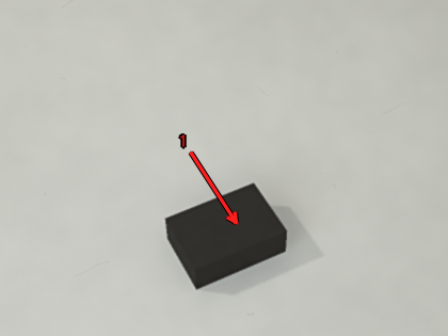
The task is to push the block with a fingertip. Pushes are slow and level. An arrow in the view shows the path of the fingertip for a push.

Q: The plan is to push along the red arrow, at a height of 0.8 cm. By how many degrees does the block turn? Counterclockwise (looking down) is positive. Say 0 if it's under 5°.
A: -41

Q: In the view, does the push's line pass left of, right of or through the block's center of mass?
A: Right of it

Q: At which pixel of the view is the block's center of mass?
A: [225, 235]

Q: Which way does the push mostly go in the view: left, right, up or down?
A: down
